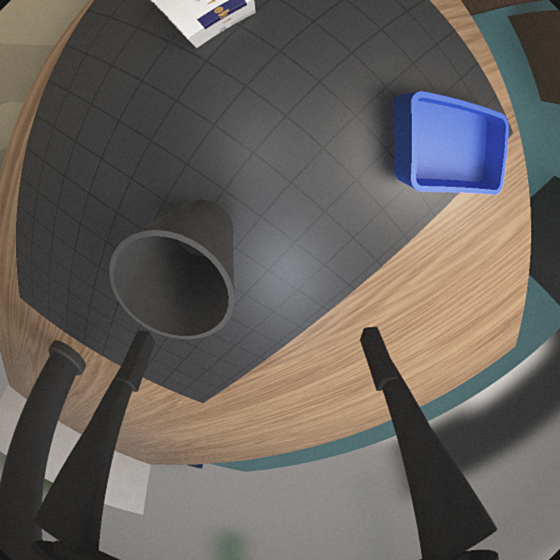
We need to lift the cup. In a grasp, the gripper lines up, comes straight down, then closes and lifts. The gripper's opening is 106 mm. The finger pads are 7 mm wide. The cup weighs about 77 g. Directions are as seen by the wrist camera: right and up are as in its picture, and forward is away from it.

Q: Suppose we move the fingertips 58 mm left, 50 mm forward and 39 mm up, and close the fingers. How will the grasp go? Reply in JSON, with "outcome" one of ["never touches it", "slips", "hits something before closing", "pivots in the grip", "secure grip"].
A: {"outcome": "secure grip"}
